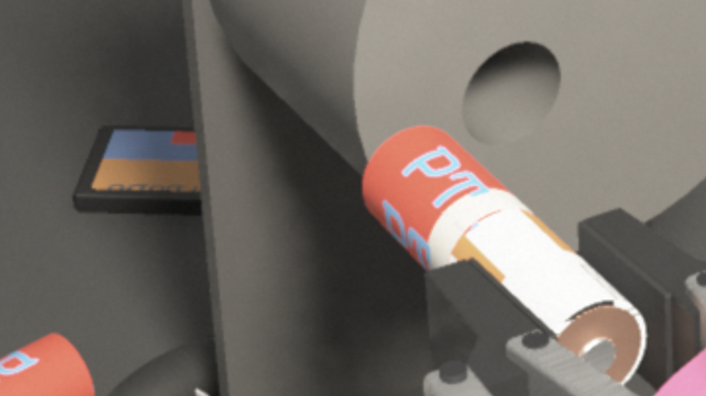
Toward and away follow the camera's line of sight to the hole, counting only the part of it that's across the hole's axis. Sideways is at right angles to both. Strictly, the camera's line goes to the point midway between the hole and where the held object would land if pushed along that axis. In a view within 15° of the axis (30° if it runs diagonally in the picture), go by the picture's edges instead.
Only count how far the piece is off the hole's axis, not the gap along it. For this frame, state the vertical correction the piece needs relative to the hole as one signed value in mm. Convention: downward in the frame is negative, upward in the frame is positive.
+25.0 mm
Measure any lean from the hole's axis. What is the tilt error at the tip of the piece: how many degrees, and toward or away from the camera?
5° away from the camera
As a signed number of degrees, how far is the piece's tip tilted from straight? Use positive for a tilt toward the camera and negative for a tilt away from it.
-5°
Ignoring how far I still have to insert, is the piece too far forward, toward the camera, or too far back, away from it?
It's too far forward.
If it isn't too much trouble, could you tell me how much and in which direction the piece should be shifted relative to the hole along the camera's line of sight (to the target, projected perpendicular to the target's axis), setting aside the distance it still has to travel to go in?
16.6 mm away from the camera
